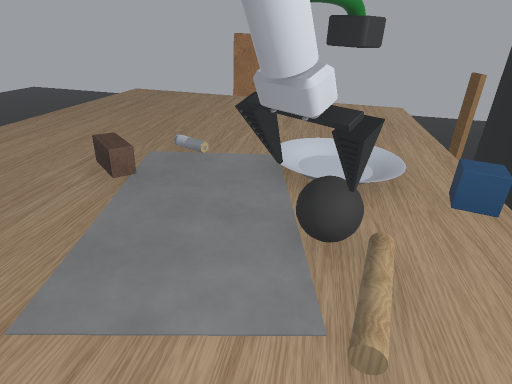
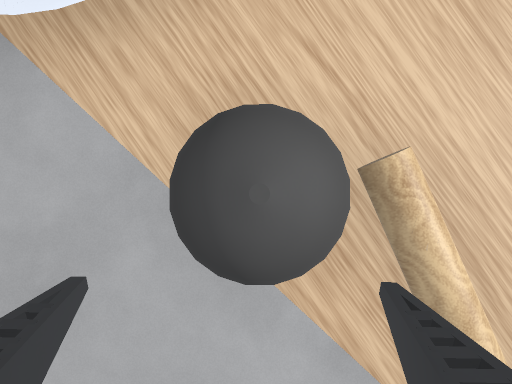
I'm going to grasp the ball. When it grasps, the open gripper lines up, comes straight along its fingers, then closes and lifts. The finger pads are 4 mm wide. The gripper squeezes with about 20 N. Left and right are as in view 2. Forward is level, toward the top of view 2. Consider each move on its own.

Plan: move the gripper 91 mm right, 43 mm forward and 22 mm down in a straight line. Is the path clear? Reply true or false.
false

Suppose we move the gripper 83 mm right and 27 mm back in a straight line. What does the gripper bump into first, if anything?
Nothing

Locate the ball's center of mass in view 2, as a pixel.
(259, 194)

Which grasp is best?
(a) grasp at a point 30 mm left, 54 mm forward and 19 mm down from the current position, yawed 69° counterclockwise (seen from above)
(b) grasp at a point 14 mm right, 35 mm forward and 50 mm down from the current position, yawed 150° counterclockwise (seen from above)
(b)

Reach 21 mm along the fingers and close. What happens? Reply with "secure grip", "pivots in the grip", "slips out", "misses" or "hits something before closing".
slips out

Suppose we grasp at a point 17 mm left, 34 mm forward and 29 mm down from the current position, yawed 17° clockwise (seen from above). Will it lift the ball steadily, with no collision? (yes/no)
no

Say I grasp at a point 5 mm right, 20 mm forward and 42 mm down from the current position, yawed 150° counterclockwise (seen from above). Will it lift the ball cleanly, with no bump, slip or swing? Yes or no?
Yes

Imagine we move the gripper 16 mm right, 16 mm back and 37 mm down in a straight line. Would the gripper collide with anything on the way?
No

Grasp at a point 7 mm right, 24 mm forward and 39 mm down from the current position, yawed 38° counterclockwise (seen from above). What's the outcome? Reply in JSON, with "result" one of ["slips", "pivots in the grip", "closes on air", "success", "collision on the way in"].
{"result": "success"}
